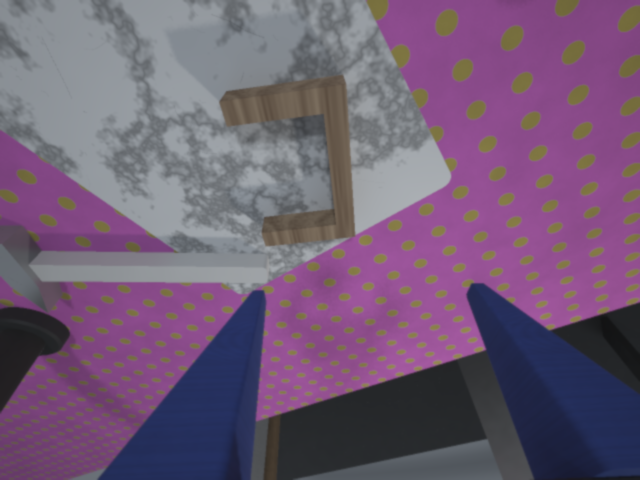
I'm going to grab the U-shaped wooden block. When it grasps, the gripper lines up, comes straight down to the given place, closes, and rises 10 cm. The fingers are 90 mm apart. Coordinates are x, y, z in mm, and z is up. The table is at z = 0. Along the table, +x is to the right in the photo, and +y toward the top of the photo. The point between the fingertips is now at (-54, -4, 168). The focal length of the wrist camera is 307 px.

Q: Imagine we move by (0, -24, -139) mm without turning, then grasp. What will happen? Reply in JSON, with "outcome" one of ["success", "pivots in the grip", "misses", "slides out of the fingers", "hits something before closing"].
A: {"outcome": "misses"}
